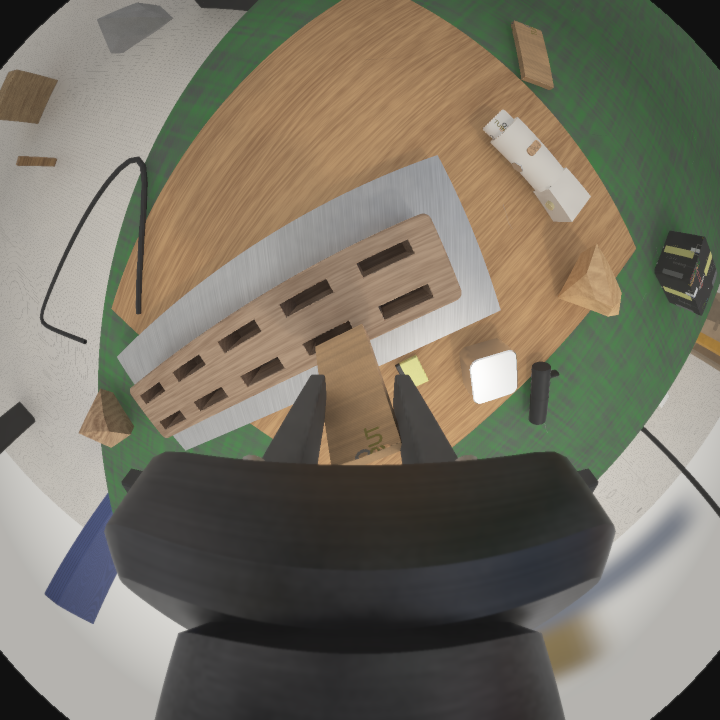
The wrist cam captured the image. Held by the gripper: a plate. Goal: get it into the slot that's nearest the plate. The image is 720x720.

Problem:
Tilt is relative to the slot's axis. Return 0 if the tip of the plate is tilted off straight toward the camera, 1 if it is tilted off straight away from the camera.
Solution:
0

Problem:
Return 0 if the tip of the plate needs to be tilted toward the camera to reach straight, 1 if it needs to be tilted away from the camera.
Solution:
1
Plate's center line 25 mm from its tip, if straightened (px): (337, 361)

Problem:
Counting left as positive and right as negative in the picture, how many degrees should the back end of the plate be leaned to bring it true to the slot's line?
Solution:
15°
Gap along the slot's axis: 4 mm

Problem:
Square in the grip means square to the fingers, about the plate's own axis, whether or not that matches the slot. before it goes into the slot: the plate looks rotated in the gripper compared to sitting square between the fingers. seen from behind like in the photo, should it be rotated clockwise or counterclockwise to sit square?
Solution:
clockwise
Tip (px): (341, 339)
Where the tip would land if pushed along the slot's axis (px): (341, 336)
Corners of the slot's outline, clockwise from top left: (302, 344), (348, 320), (355, 333), (309, 356)
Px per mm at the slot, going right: 2.1

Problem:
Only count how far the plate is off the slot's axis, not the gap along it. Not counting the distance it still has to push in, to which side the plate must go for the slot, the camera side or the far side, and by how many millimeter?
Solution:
To the far side, 3 mm.
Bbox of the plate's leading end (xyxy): [315, 323, 367, 354]
